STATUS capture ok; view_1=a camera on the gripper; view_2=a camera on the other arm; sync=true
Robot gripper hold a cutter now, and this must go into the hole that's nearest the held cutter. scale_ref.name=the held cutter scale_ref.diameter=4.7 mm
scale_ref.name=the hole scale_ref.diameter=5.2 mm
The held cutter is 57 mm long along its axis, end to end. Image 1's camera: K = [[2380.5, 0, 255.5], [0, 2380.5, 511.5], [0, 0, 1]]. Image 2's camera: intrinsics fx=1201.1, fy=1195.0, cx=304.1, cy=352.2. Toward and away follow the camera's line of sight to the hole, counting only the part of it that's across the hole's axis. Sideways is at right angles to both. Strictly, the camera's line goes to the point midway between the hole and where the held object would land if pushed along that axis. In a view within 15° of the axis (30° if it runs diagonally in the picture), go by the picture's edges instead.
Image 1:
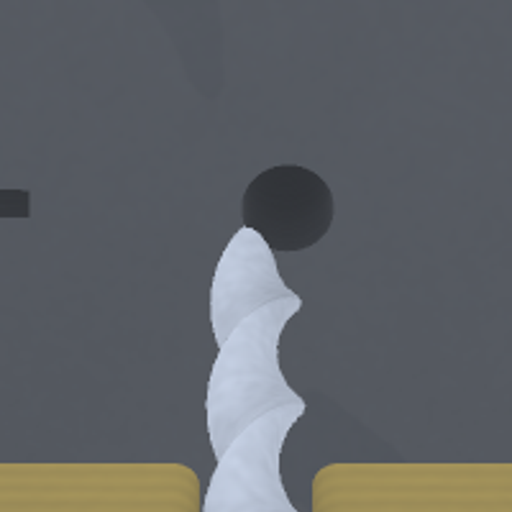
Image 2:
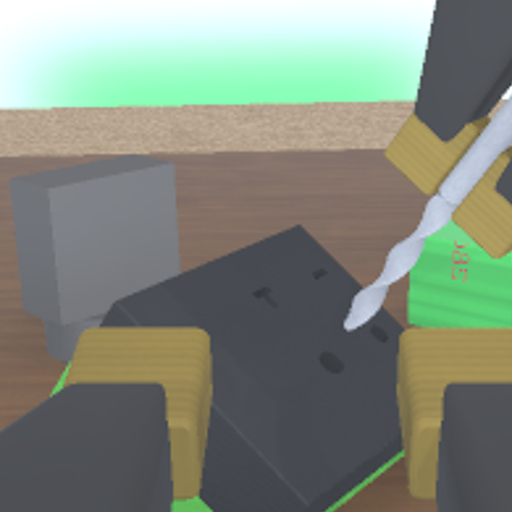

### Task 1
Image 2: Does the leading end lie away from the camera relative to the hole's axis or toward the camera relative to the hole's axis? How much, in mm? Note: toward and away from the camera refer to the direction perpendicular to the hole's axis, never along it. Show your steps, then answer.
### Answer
Image 2: leading end at (350, 323), hole at (331, 362)
Image 1: leading end at (255, 265), hole at (287, 208)
Let g be the gap along the axis, d the offset away from image 2's camera, and s the offset to the right in image 2
s ≈ -1.7 mm
In image 2 it looks 7.5 mm out along the axis: 0.81 g + 0.59 d = 7.5
In image 1 it looks 3.0 mm out along the axis: 0.38 g - 0.91 d - 0.15 s = 3.0
Solving: g = 8.8 mm, d = 0.7 mm
So: away, 0.7 mm

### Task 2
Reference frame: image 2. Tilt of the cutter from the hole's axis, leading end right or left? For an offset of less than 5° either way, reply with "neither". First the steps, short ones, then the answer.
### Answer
Leading end at (350, 323)
30 mm back along its center line: (444, 203)
If it were straight, that would be at (444, 203)
The difference has a component of 0.0 px left
At about 6.14 px/mm, that's 0.0 / 6.14 = 0.0 mm
Its rear end leans asin(0.0 / 30) = 0° that way
So: neither
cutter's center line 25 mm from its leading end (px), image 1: (255, 495)
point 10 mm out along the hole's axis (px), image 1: (289, 281)
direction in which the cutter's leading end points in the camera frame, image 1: [0.00, -0.49, 0.87]
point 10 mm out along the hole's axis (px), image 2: (359, 327)
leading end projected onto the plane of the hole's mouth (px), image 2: (325, 355)
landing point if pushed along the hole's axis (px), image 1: (255, 202)

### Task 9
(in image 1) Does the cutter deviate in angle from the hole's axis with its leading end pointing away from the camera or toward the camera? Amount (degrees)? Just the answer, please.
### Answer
0°
